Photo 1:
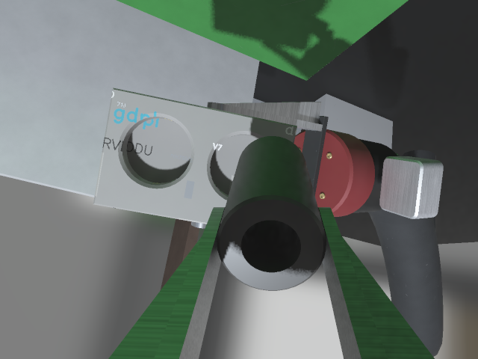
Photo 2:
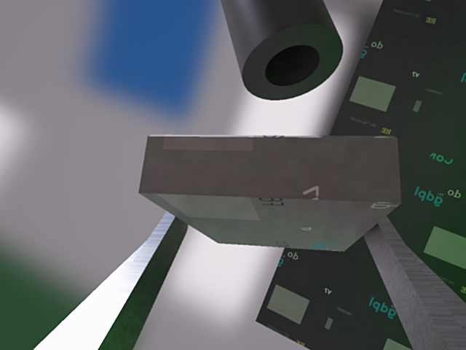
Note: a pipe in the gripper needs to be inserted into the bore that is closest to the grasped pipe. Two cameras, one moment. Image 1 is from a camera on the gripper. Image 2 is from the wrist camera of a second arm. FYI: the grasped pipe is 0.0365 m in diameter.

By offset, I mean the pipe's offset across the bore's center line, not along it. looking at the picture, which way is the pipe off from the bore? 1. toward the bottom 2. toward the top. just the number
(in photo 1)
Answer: 2
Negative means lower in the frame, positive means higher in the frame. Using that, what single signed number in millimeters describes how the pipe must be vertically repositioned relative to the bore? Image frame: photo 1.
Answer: -0.9 mm
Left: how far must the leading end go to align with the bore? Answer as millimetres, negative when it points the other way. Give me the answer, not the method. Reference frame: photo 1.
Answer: 11.6
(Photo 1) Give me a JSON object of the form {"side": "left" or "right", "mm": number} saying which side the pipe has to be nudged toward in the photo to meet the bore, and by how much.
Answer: {"side": "left", "mm": 11.6}
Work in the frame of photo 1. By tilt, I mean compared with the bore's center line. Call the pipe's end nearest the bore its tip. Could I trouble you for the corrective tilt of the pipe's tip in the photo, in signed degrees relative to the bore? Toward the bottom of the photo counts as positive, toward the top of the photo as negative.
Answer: +15°
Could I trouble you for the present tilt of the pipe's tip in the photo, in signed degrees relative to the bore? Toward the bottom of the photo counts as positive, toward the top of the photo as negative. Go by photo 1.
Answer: -15°
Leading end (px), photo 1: [271, 169]
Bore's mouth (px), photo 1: [243, 167]
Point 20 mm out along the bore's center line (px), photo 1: [247, 169]
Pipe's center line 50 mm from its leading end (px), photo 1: [271, 209]
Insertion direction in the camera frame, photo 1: [-0.09, -0.08, 0.99]
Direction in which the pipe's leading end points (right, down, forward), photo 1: [0.09, -0.35, 0.93]
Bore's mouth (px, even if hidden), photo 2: [280, 166]
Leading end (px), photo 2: [292, 66]
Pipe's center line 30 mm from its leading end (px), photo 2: [271, 10]
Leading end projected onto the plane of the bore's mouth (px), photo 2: [289, 155]
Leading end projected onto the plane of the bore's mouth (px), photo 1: [262, 166]
